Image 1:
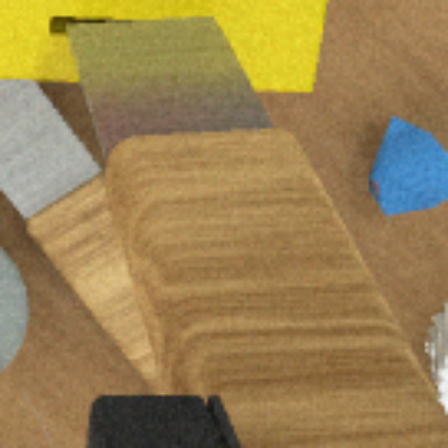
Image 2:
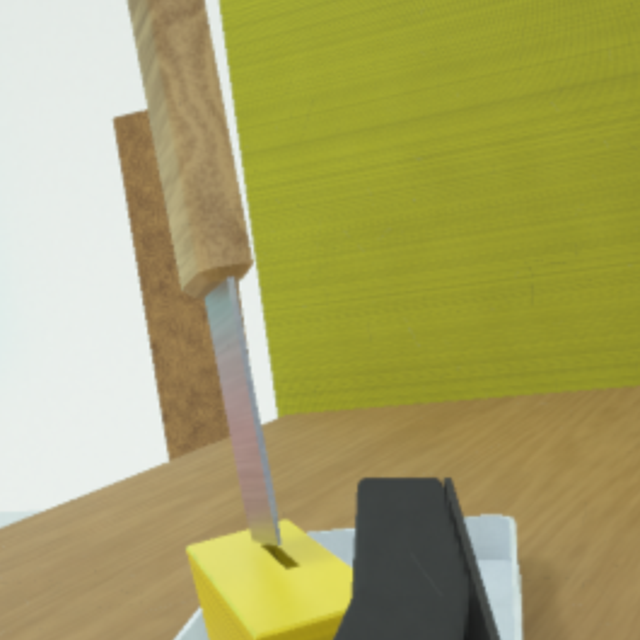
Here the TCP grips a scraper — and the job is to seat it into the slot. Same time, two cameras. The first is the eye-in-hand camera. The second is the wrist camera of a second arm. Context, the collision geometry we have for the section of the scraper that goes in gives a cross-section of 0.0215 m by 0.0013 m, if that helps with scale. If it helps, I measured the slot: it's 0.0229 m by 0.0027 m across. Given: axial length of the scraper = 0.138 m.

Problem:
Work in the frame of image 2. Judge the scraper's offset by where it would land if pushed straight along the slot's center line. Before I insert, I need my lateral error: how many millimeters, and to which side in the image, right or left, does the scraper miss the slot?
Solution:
2 mm, left
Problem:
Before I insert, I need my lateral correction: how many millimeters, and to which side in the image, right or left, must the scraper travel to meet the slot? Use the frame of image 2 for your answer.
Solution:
2 mm, right
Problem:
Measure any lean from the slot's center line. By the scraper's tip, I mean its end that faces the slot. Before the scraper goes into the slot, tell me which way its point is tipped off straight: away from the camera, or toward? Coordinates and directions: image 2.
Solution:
Toward
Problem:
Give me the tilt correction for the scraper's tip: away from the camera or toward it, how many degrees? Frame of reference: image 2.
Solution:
Away from the camera, 9°
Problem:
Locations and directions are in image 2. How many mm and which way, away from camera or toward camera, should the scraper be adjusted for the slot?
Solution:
1 mm toward the camera.
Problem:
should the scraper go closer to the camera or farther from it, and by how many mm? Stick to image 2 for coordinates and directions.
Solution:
closer to the camera, 1 mm
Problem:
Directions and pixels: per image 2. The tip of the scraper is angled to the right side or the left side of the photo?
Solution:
It is angled to the left side.
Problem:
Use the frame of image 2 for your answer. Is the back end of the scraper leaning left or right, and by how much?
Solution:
Right, 2°
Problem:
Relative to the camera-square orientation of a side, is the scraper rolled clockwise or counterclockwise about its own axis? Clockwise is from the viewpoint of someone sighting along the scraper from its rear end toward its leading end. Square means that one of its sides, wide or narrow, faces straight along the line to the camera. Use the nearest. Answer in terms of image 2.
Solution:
Counterclockwise
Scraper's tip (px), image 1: (139, 22)
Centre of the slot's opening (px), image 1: (128, 28)
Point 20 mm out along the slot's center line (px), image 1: (128, 72)
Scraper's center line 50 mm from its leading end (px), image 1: (201, 172)
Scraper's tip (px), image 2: (266, 543)
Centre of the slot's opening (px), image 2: (279, 555)
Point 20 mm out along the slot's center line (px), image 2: (256, 452)
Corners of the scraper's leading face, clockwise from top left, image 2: (252, 541), (255, 540), (281, 545), (278, 545)
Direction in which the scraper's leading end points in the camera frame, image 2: [0.19, 0.98, 0.10]
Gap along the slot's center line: 0.003 m
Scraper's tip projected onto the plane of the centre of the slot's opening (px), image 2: (269, 555)
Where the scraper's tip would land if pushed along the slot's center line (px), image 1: (138, 17)
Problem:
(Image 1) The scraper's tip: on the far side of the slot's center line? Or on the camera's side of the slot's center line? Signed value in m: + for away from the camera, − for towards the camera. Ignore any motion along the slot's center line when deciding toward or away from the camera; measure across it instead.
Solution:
-0.002
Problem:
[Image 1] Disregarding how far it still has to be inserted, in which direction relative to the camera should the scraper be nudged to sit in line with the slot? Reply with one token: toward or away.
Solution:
away
